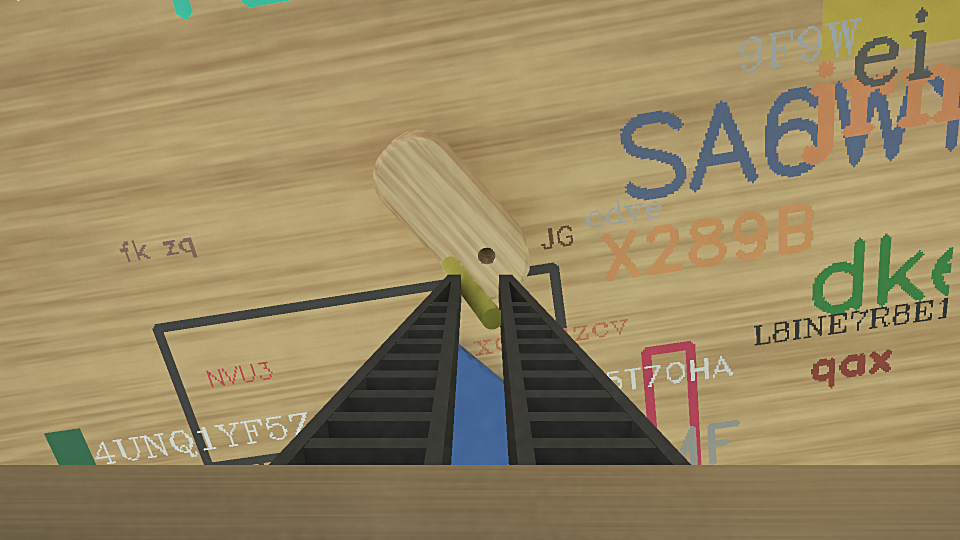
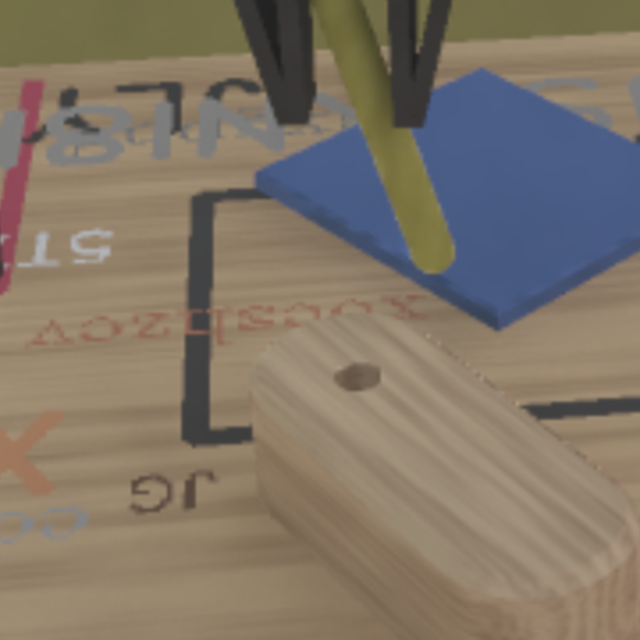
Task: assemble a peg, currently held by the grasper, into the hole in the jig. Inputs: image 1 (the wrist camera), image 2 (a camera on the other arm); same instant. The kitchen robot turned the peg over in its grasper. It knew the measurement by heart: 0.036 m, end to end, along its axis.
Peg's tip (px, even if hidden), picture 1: [448, 262]
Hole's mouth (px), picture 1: [486, 256]
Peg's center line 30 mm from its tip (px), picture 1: [484, 307]
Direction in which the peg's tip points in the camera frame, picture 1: [-0.28, -0.31, 0.91]
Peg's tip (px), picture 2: [439, 269]
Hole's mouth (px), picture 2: [358, 376]
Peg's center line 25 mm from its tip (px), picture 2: [357, 55]
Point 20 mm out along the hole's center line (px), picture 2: [348, 214]
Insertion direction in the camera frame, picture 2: [-0.01, 0.86, 0.52]
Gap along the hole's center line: 0.016 m
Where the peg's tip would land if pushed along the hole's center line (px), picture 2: [444, 401]
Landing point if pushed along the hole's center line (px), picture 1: [451, 242]
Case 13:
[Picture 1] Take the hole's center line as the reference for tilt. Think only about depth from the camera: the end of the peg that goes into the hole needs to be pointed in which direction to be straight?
Toward the camera
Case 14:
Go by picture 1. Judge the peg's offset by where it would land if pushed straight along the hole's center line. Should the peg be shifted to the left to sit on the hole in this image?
No
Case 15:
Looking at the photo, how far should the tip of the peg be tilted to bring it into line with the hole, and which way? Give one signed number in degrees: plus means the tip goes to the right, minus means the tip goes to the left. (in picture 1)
16°
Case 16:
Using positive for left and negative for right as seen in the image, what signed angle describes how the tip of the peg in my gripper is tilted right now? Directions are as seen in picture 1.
16°
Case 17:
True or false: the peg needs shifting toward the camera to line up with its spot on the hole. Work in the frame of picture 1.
False
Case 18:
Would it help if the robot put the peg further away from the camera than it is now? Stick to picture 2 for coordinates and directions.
Yes
